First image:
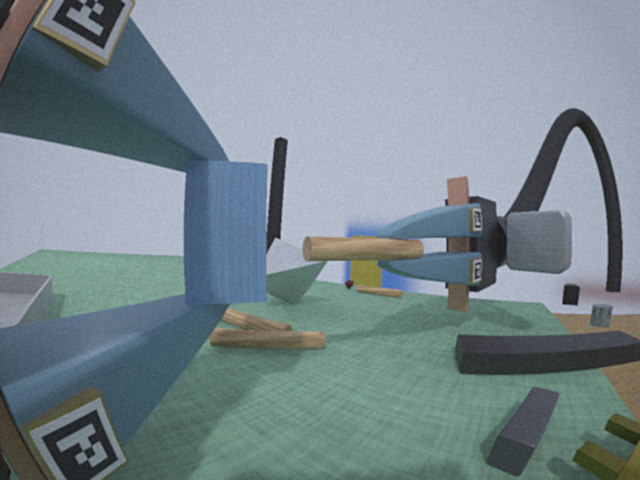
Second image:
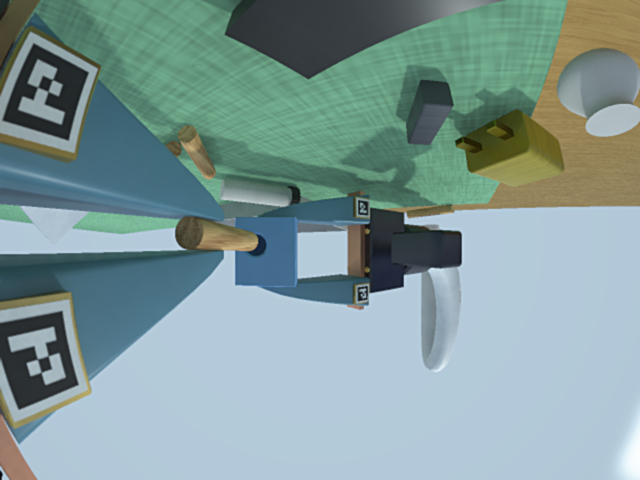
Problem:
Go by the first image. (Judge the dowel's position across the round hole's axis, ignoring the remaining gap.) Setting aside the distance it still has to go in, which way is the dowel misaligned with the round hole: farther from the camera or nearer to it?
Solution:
Nearer

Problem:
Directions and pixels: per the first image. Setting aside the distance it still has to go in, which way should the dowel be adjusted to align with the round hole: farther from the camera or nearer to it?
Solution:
Farther

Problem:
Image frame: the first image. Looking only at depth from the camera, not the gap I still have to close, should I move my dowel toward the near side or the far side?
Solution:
Toward the far side.

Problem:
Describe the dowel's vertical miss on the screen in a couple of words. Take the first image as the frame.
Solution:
Too far down

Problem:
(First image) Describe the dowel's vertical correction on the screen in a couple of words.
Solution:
Move it up

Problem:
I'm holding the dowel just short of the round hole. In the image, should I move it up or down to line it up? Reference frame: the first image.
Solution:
up

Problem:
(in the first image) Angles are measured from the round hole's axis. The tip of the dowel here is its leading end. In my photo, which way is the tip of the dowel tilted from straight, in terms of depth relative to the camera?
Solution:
Toward the camera

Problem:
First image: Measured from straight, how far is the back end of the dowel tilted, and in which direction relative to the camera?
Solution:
3.2°, away from the camera

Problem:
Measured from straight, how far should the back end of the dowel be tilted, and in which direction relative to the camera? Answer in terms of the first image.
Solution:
3.2°, toward the camera
